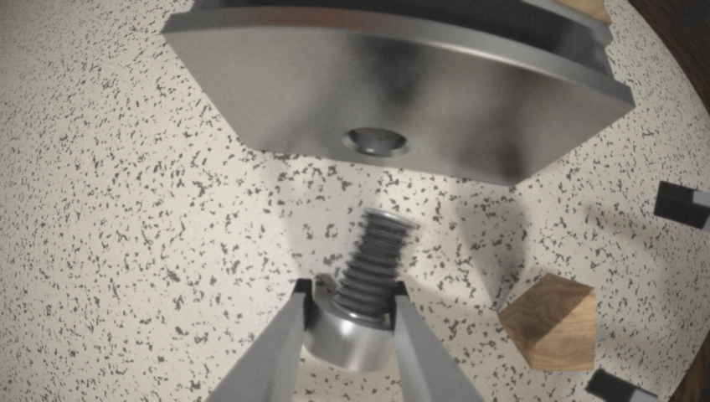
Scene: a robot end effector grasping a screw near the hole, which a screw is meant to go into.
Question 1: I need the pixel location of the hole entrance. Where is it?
[376, 143]
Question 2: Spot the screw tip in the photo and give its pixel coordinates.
[390, 216]
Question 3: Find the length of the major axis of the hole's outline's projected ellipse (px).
59
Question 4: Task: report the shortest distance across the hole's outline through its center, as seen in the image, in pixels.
24
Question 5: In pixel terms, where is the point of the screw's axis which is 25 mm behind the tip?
[366, 287]
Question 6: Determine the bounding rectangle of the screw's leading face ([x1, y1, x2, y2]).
[365, 207, 416, 224]
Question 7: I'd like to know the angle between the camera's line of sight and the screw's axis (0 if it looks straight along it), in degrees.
85
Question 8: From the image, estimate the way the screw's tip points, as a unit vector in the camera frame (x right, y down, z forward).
[0.32, -0.94, 0.11]
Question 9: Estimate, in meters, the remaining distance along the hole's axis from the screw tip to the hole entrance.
0.0243 m
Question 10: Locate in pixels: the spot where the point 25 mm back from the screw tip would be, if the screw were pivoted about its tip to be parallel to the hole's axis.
[380, 291]
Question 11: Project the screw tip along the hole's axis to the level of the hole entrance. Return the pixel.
[398, 149]
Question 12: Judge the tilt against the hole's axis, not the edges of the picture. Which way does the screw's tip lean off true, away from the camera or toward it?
Toward
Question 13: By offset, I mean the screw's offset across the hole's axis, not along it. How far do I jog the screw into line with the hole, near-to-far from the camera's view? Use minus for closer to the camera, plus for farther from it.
-2.4 mm
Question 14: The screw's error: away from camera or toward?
Away from the camera.
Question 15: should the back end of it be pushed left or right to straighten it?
right
